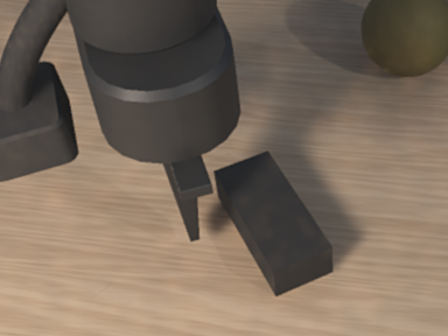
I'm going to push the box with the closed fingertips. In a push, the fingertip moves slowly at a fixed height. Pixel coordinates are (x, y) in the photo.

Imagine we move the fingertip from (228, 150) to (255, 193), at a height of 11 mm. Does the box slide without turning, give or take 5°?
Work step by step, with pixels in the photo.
In the photo, it goes mostly down.
The center of mass is at (271, 220).
The push's line passes through the center of mass.
Pushing down, through the center of mass, slides it with almost no turn.
Answer: Yes.
